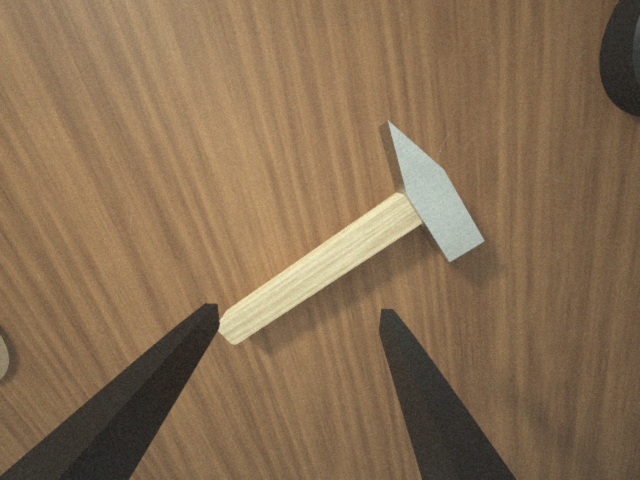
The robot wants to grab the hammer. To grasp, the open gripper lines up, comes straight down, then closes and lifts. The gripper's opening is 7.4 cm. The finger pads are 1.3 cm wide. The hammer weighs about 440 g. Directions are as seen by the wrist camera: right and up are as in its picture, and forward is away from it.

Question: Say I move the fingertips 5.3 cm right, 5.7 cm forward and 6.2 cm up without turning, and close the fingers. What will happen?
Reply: A finger hits the hammer on the way in.
